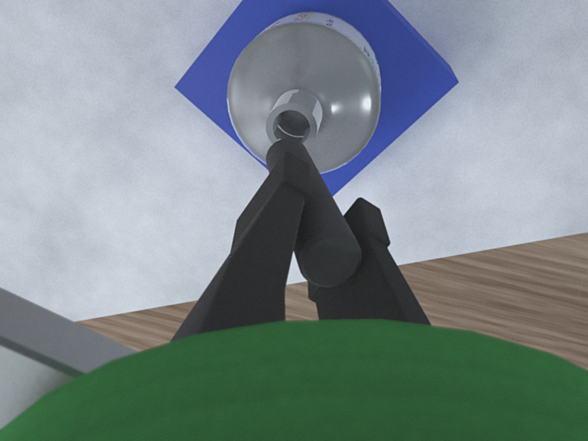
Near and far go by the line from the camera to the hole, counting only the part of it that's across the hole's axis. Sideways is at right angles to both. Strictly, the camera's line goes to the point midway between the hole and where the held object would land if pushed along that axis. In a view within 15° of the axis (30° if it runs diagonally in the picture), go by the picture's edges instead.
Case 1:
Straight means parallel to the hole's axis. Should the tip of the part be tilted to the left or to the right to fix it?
The tip should be tilted to the right.

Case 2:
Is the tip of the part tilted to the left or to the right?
The tip is tilted to the left.

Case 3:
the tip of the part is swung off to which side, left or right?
left

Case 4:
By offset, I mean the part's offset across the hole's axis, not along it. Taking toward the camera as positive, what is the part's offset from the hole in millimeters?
-5 mm

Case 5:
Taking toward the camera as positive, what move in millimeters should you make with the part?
5 mm

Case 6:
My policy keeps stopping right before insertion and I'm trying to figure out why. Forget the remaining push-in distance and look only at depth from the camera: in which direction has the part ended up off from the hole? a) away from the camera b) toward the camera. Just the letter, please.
a

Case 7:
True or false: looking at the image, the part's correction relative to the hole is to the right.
True

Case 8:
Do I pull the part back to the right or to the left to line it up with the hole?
right

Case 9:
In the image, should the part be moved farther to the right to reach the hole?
Yes

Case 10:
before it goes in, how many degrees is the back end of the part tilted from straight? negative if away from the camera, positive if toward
+9°

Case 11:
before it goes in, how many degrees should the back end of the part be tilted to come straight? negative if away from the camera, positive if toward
-9°
